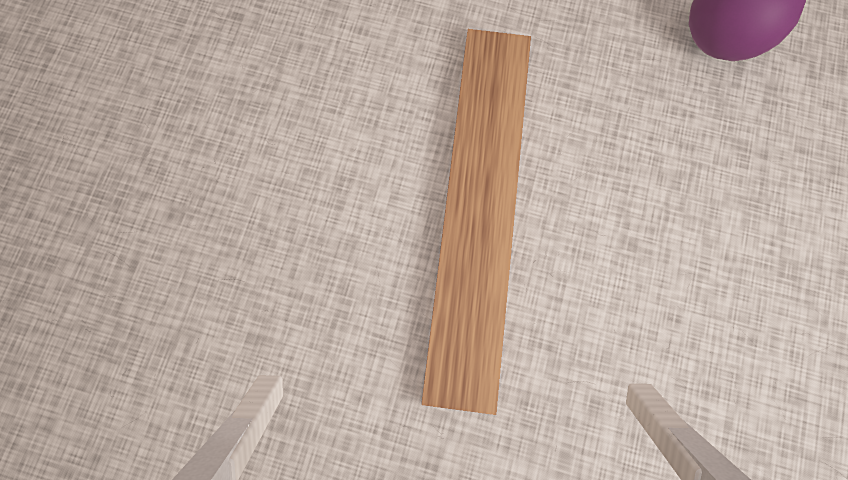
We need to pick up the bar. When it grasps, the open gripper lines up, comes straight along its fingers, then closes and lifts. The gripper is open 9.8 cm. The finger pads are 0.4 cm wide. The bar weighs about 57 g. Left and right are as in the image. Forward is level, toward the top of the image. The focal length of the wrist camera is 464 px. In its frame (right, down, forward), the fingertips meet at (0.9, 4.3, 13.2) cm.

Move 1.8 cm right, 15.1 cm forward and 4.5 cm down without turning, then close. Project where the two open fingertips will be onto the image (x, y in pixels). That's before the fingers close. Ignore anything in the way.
(373, 20) and (593, 26)

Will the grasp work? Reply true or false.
false

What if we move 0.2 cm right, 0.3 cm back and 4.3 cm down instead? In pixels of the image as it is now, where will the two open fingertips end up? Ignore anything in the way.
(321, 381) and (582, 387)

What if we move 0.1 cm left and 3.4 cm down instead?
(308, 375) and (583, 381)

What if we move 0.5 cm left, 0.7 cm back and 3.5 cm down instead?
(296, 394) and (570, 400)
